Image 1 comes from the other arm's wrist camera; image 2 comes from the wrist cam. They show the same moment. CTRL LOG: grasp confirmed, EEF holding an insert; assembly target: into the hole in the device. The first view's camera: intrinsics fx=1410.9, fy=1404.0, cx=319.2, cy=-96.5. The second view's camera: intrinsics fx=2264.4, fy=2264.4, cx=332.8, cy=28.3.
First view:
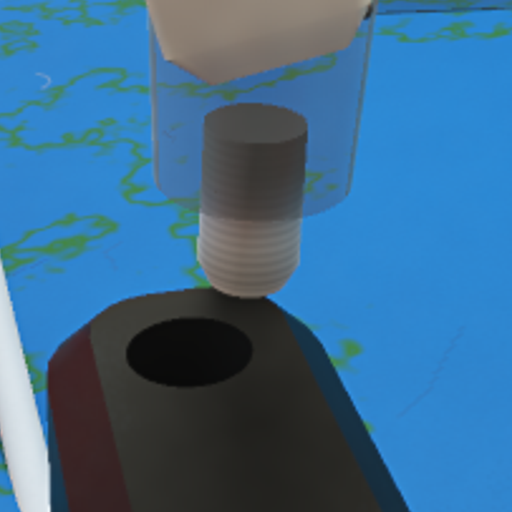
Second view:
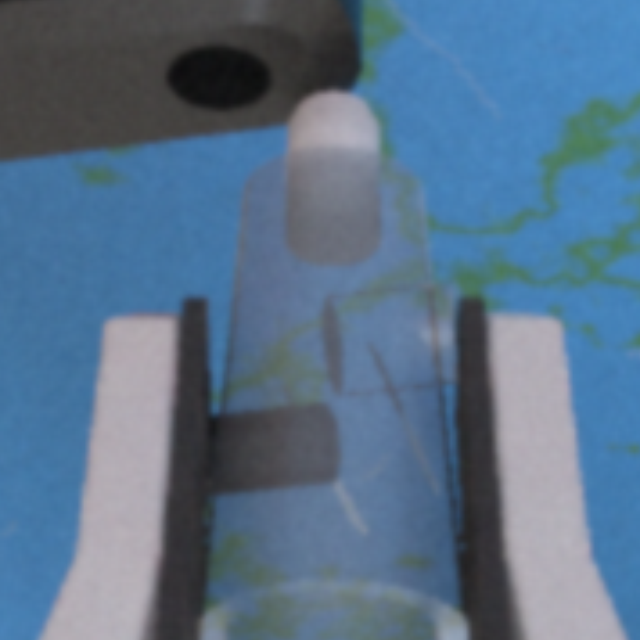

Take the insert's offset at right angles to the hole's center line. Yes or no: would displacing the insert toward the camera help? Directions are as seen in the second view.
Yes
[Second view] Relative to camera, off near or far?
Far
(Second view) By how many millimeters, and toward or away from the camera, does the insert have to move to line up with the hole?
2.6 mm toward the camera.
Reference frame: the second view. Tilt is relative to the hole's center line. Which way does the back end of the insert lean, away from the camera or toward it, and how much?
Away from the camera, 2 degrees.
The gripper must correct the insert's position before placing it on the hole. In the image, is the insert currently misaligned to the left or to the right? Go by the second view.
To the right
